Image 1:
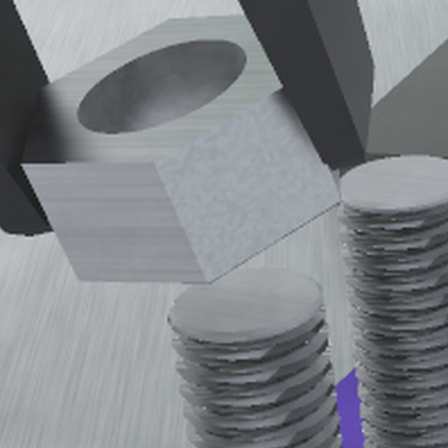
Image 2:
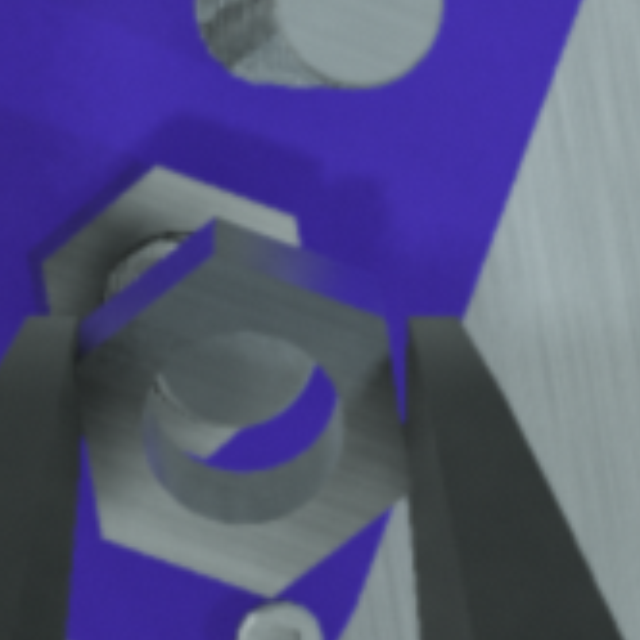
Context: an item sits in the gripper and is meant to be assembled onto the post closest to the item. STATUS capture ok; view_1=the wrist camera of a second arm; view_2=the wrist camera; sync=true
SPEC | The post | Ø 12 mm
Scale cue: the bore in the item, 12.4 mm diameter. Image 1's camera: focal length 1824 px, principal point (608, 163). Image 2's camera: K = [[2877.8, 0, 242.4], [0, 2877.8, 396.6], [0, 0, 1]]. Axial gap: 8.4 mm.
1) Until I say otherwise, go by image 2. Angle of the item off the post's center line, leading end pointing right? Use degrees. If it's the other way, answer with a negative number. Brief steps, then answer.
Leading end at (243, 380)
10 mm back along its center line: (242, 428)
If it were straight, that would be at (274, 400)
The difference has a component of 30.4 px left
At about 16.13 px/mm, that's 30.4 / 16.13 = 1.9 mm
Its rear end leans asin(1.9 / 10) = 11° that way, so its leading end points right
So: 11
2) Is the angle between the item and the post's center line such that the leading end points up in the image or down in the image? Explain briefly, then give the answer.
Leading end at (243, 380)
10 mm back along its center line: (242, 428)
If it were straight, that would be at (274, 400)
The difference has a component of 28.3 px down in the image
At about 16.29 px/mm, that's 28.3 / 16.29 = 1.7 mm
Its rear end leans asin(1.7 / 10) = 10° that way, so its leading end points up in the image
So: up
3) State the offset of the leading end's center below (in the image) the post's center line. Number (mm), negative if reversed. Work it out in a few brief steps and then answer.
Leading end at (243, 380), post at (234, 343)
Gap along the axis ≈ 8.4 mm
Pushed straight on, it lands at (219, 366)
Its miss has a component of 22.0 px down in the image
Scale that way ≈ 14.82 px/mm
Offset = 22.0 / 14.82 = 1.5 mm
So: 1.5
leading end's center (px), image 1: (213, 204)
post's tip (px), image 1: (246, 298)
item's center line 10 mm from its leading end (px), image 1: (163, 87)
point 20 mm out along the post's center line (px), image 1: (211, 44)
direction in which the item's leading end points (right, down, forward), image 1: [0.24, 0.82, 0.51]
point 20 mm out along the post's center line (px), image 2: (295, 378)
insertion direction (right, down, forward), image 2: [-0.19, -0.12, 0.97]
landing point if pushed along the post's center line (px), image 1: (228, 307)
